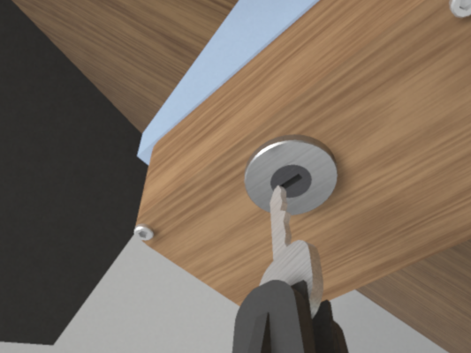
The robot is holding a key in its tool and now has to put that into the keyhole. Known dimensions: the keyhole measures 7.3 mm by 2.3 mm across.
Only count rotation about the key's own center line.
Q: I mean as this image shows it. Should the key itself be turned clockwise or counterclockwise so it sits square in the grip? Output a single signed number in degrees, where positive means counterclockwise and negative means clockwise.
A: -19
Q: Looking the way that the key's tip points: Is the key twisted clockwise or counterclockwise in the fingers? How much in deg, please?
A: Counterclockwise, 19 degrees
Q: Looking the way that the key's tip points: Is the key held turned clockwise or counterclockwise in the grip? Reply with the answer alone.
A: Counterclockwise
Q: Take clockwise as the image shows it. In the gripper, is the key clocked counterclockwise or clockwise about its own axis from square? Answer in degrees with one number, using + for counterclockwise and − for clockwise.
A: 19
